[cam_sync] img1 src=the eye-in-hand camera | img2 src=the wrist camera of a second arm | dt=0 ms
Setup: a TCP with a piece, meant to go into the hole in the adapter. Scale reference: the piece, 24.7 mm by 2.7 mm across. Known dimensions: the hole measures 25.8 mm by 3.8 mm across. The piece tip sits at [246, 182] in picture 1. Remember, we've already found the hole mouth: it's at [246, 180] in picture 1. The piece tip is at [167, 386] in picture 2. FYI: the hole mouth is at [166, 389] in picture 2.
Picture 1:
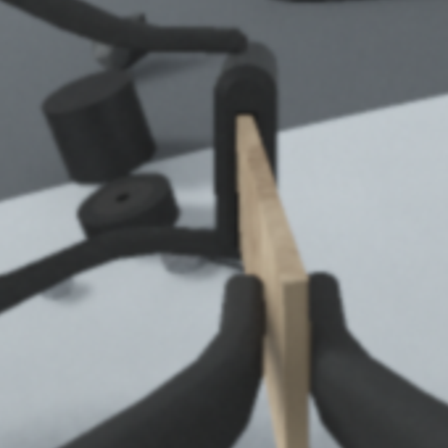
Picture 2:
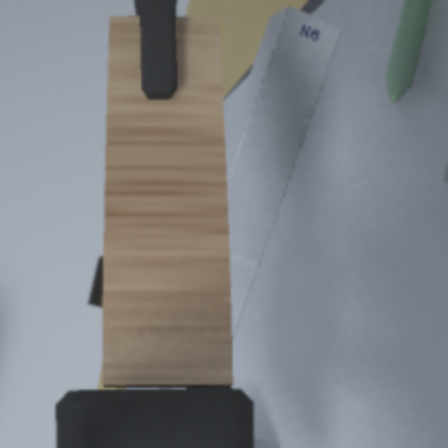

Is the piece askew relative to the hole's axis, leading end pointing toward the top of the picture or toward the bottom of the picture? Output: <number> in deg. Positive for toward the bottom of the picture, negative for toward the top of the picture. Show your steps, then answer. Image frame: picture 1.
Leading end at [246, 182]
50 mm back along its center line: [267, 272]
If it were straight, that would be at [236, 270]
The difference has a component of 2.3 px toward the bottom of the picture
At about 6.96 px/mm, that's 2.3 / 6.96 = 0.3 mm
Its rear end leans asin(0.3 / 50) = 0° that way
Final answer: 0
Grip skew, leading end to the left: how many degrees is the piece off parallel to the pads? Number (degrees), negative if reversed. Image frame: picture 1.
5
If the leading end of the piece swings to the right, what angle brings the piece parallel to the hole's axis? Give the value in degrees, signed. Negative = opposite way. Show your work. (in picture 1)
Leading end at [246, 182]
50 mm back along its center line: [267, 272]
If it were straight, that would be at [236, 270]
The difference has a component of 31.2 px to the right
At about 7.35 px/mm, that's 31.2 / 7.35 = 4.2 mm
Its rear end leans asin(4.2 / 50) = 5° that way, so its leading end points to the left
Final answer: 5
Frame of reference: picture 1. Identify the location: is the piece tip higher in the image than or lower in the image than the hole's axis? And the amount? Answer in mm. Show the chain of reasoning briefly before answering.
Leading end at [246, 182], hole at [246, 180]
Gap along the axis ≈ 0.6 mm
Pushed straight in, it lands at [246, 181]
Its miss has a component of 0.8 px toward the bottom of the picture
Scale that way ≈ 5.28 px/mm
Offset = 0.8 / 5.28 = 0.2 mm
Final answer: Lower, 0.2 mm
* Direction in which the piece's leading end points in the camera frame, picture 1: [-0.10, -0.36, 0.93]
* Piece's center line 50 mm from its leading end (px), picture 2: [165, 152]
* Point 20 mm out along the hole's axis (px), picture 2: [165, 286]
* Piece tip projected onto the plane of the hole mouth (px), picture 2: [167, 389]
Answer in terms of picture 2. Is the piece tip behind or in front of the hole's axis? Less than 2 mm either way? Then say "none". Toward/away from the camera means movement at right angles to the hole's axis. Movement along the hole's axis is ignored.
none
